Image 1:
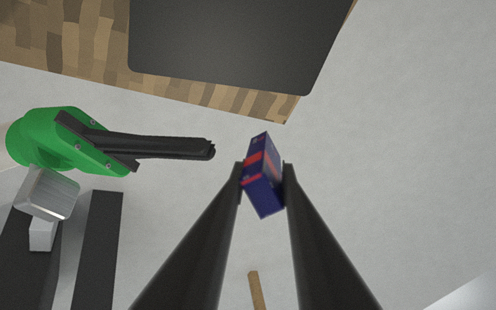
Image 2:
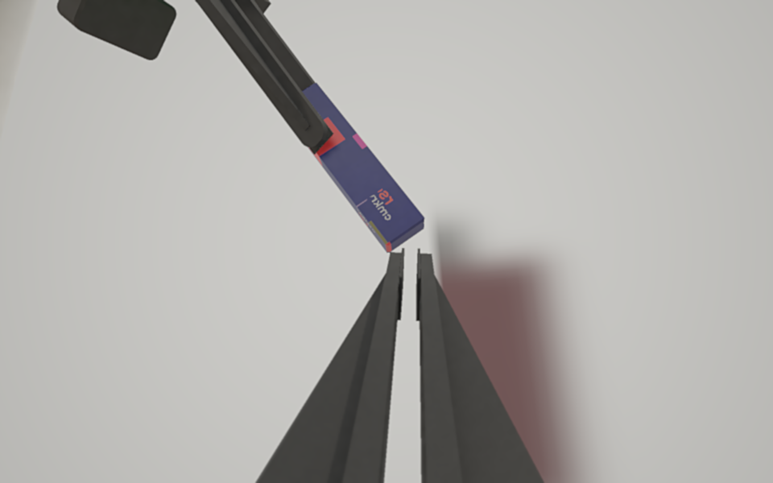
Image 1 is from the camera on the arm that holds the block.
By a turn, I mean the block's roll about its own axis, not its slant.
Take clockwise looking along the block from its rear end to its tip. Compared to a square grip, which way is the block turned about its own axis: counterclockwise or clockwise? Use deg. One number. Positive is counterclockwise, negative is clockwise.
+30

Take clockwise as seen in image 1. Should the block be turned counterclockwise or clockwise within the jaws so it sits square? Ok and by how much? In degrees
30 deg clockwise

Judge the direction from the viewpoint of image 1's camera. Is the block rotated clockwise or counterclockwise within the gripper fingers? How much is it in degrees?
30 deg counterclockwise
